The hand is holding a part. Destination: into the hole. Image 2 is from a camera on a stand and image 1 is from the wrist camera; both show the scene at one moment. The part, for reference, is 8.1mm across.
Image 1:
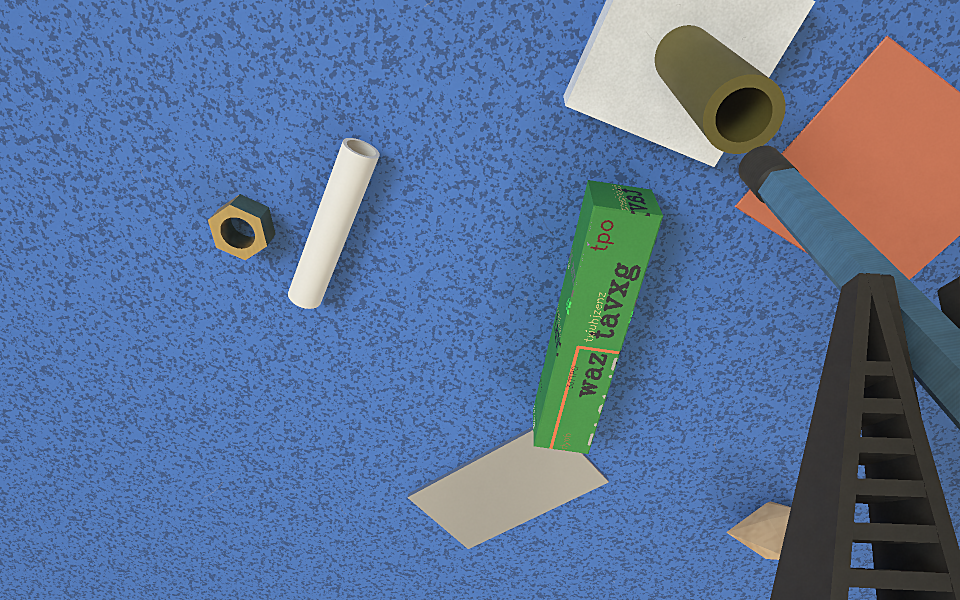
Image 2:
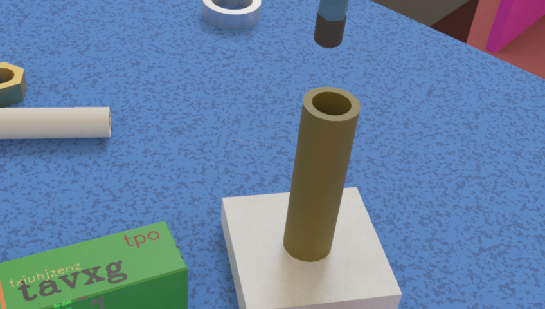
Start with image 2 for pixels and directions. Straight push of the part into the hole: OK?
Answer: No. Tilt the part's tail end 9° farther from the camera, pivoting on its leading end. Shift the part 4 mm right. Then push it straight in.
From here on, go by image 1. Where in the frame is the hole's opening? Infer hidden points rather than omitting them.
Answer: (743, 115)
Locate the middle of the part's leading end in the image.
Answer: (757, 163)
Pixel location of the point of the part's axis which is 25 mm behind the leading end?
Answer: (820, 230)
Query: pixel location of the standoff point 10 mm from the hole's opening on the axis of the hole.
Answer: (757, 129)
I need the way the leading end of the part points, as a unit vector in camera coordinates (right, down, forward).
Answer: [-0.07, -0.60, 0.79]
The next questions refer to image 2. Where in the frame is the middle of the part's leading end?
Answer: (327, 41)
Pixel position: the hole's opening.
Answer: (331, 103)
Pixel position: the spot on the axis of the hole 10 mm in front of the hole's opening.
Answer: (336, 75)
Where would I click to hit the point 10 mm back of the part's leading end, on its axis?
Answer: (332, 12)
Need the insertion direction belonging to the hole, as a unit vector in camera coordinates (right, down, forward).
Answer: [-0.09, 0.76, 0.64]
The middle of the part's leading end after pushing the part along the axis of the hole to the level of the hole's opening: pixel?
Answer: (317, 101)
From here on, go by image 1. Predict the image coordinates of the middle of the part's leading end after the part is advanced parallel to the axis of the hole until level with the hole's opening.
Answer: (728, 130)
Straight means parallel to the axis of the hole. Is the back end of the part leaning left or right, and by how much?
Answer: Right, 7°
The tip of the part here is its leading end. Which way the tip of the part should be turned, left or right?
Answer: It should be turned to the right.
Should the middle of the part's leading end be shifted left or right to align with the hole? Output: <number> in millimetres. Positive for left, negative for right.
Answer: -3
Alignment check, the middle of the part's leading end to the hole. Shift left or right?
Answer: right
